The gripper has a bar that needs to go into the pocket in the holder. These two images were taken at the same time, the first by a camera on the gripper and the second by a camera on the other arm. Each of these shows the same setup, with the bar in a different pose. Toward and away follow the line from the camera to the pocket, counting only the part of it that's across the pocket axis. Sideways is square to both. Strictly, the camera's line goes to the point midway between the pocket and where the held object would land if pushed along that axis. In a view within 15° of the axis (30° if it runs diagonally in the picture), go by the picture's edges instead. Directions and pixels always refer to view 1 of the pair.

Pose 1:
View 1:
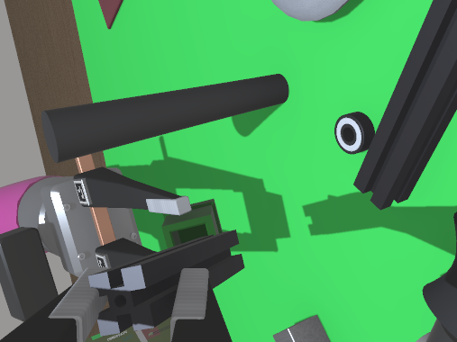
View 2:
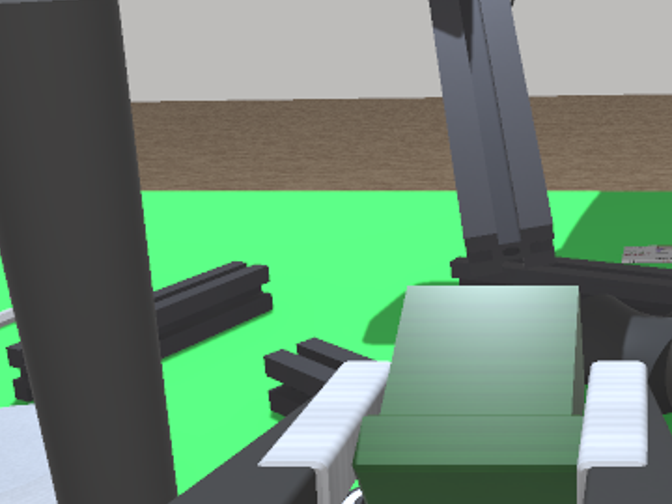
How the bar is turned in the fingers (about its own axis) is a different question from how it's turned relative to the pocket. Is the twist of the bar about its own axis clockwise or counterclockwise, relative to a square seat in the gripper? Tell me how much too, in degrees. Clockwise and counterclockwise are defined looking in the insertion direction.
14 degrees counterclockwise

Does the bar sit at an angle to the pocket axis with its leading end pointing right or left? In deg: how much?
19 degrees right

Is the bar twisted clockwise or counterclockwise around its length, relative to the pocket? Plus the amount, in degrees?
1 degree counterclockwise

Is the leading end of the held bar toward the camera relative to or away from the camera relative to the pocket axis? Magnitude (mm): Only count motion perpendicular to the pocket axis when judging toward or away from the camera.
6.9 mm toward
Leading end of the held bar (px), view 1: (222, 252)
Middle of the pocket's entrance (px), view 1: (192, 244)

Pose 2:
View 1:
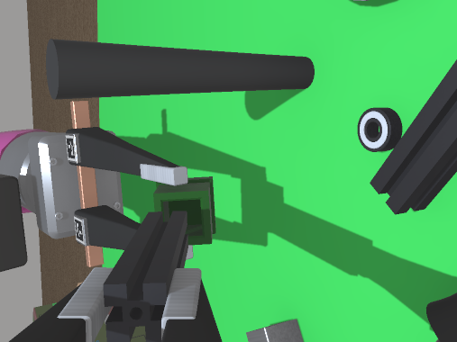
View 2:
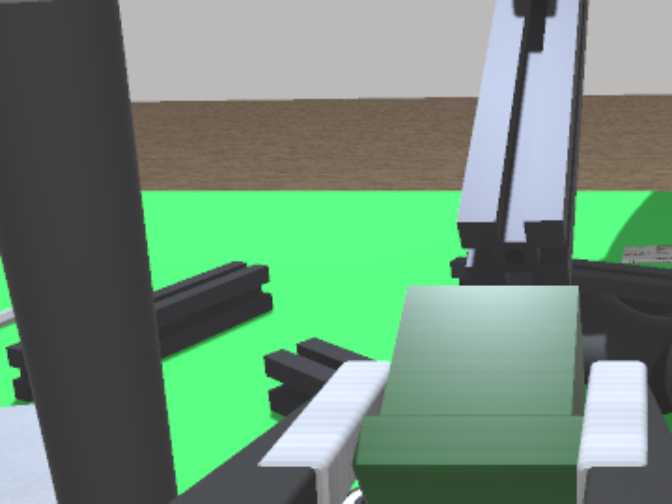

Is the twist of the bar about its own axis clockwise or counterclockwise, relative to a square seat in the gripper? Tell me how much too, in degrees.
2 degrees counterclockwise

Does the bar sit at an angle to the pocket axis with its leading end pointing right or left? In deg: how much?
0 degrees

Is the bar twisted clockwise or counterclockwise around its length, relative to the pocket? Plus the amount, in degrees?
2 degrees clockwise

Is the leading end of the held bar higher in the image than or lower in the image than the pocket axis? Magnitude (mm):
1.8 mm lower
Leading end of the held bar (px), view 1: (168, 229)
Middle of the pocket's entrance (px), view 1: (182, 219)

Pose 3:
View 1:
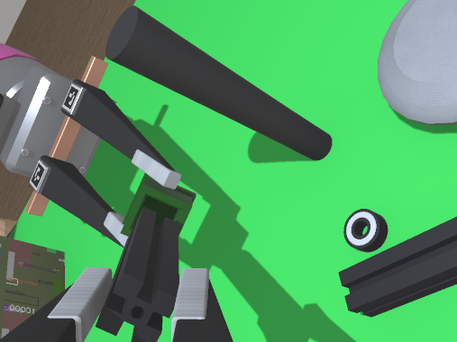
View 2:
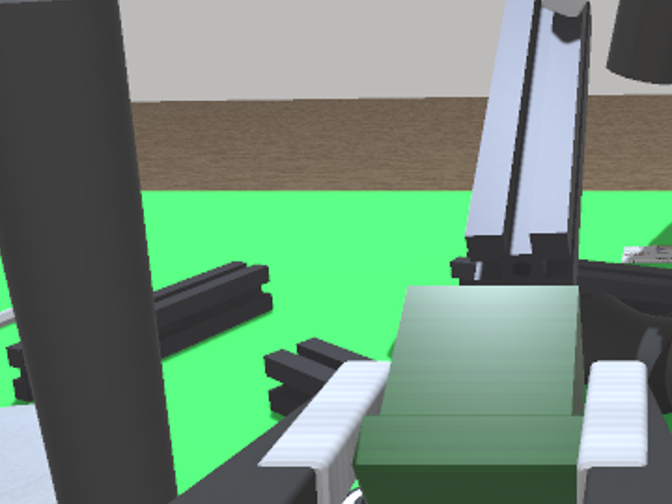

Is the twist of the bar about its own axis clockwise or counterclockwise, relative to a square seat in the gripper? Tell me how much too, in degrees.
27 degrees clockwise

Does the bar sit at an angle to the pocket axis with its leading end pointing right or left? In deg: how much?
1 degree left

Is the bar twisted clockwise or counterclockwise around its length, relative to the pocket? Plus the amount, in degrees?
3 degrees clockwise

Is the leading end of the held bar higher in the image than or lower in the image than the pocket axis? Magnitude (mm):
1.7 mm lower
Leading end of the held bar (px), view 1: (152, 231)
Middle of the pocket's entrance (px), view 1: (156, 219)

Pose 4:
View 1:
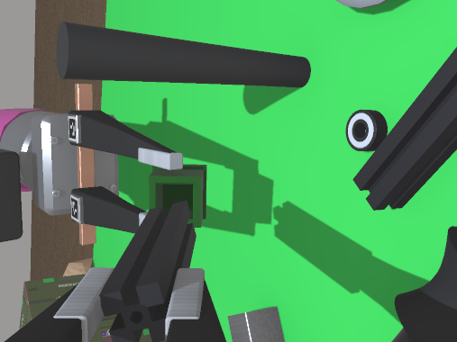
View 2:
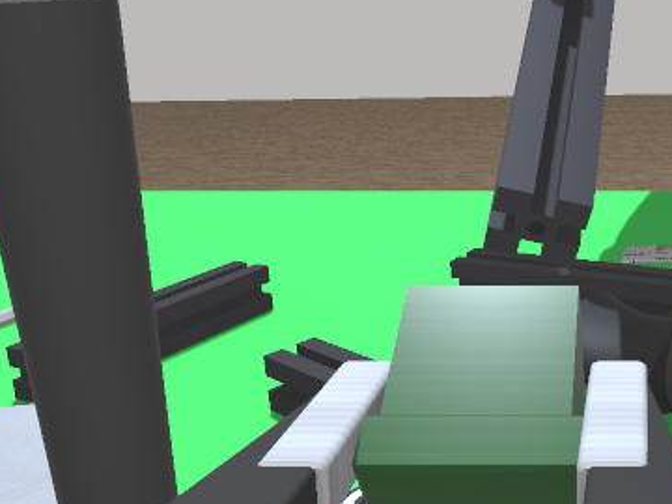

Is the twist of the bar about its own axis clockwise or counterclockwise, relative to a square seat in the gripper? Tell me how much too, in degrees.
15 degrees counterclockwise

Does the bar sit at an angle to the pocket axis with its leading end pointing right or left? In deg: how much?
1 degree right

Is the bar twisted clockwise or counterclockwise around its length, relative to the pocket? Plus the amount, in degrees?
15 degrees counterclockwise

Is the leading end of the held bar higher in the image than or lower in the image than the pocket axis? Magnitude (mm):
3.3 mm lower
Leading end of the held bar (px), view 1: (173, 222)
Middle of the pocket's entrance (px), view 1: (175, 202)

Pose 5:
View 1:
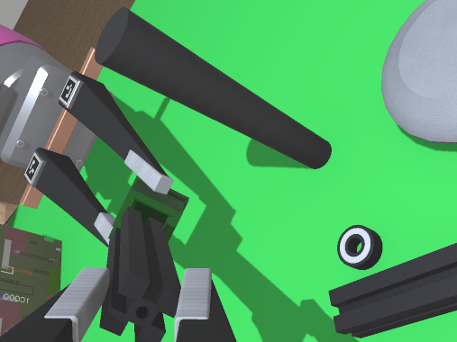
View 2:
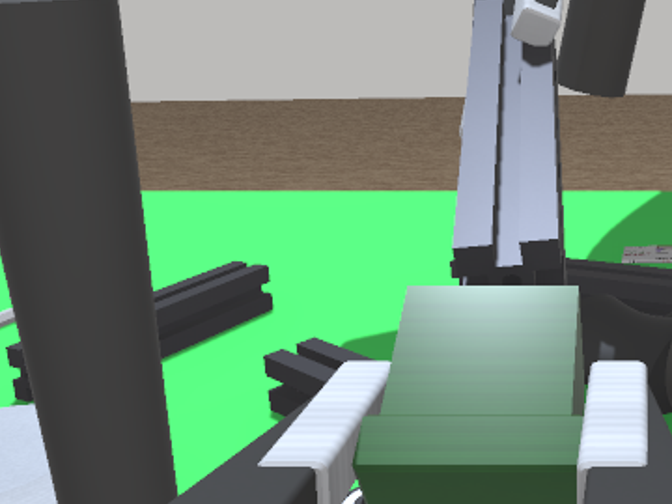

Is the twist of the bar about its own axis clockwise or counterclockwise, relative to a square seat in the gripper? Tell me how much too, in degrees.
29 degrees clockwise

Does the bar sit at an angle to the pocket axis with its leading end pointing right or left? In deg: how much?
7 degrees left

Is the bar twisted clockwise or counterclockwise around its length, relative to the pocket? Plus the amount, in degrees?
3 degrees clockwise
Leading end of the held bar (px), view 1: (135, 230)
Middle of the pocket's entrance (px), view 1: (145, 225)

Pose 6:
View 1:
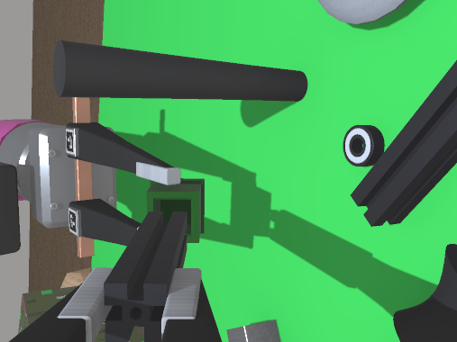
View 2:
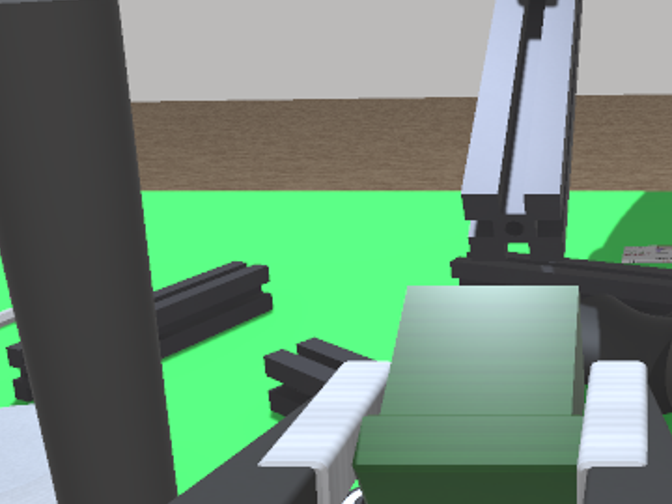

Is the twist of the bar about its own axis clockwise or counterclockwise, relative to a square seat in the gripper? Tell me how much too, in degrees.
0 degrees

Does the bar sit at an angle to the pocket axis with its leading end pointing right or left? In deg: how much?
0 degrees

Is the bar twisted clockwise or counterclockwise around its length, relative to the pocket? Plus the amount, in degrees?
0 degrees

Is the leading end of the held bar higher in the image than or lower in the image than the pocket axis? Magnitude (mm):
0.0 mm
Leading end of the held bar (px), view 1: (168, 230)
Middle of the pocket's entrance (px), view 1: (173, 217)
